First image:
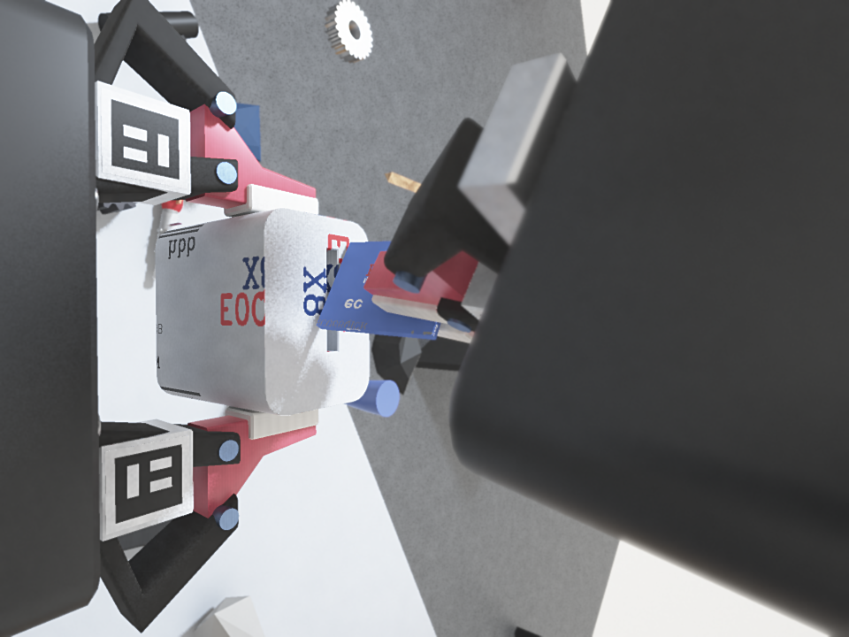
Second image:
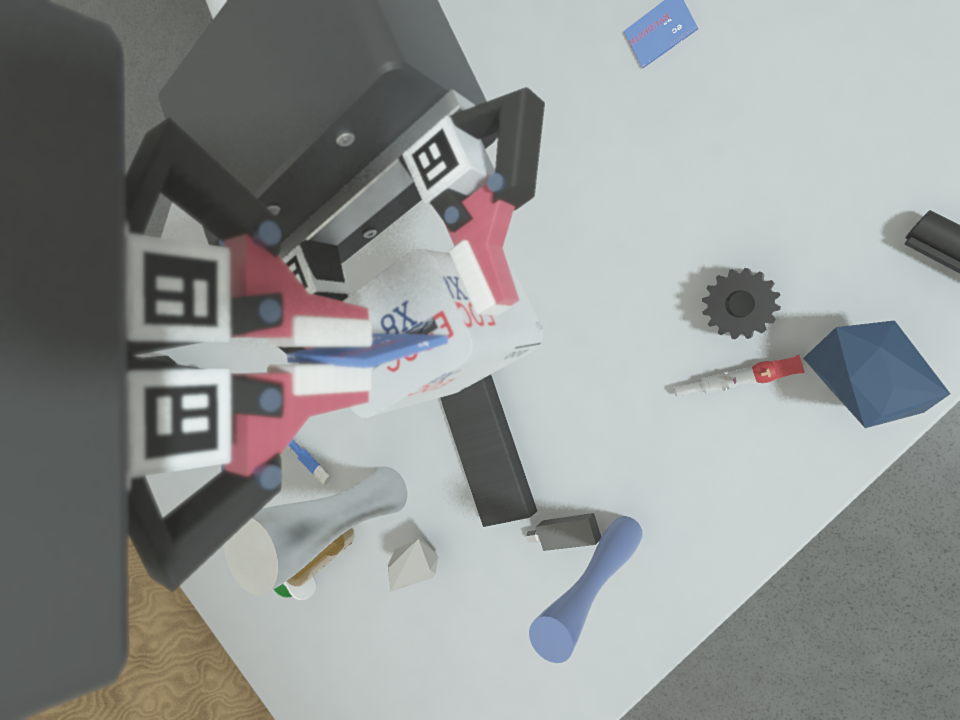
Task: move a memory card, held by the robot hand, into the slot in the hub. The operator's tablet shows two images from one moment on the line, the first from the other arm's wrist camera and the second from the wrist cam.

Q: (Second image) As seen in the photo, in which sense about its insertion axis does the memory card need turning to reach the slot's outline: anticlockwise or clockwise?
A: anticlockwise
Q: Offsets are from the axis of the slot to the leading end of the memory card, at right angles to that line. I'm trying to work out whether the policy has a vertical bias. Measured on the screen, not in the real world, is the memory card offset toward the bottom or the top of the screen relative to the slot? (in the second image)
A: Top
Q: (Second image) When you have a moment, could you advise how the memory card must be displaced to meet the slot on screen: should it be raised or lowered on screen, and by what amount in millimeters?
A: Lowered, 1.2 mm
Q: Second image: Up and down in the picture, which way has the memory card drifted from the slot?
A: Up
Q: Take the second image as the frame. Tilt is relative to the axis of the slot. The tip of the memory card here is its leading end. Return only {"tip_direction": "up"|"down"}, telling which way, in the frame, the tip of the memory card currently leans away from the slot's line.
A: {"tip_direction": "up"}
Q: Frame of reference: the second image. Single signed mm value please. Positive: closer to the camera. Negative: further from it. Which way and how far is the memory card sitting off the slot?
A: 3.9
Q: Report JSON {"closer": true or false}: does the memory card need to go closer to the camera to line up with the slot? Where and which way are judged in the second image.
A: {"closer": false}
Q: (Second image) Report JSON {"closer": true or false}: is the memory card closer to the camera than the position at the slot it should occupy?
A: {"closer": true}
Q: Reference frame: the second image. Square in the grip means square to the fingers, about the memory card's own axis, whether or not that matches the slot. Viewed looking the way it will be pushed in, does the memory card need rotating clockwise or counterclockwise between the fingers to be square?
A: counterclockwise
